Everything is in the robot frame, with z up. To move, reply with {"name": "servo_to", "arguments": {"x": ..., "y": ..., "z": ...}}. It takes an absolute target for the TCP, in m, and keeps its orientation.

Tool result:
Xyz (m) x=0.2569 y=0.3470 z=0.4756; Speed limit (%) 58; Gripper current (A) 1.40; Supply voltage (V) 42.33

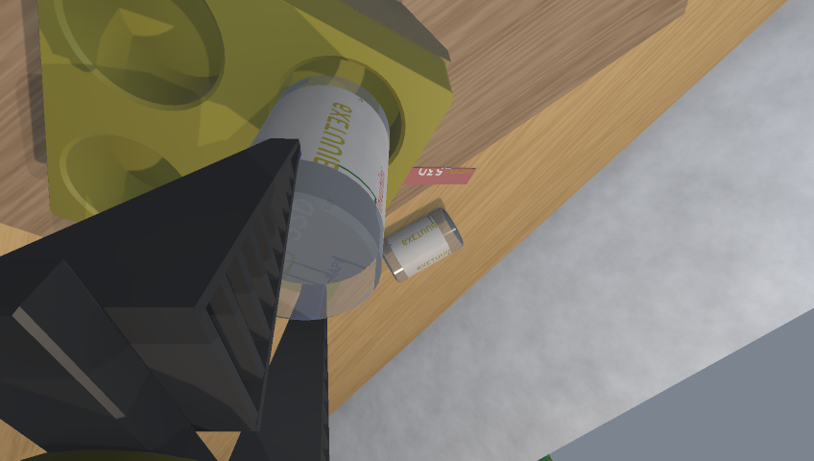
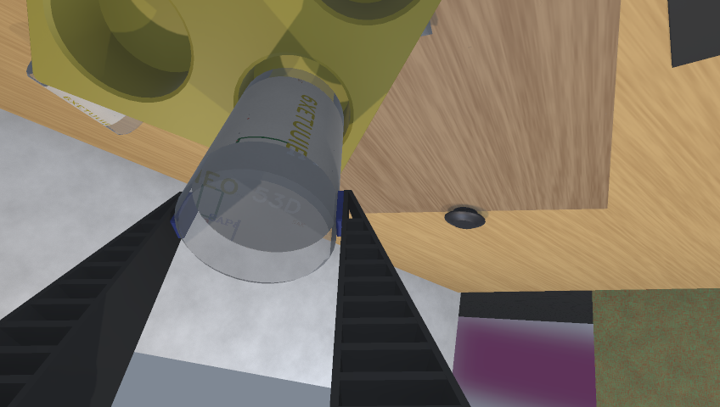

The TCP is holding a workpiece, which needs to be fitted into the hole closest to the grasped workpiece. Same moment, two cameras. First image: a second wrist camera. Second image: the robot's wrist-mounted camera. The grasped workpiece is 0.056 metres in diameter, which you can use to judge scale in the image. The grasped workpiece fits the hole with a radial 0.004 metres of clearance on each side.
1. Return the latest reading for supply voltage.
42.33 V
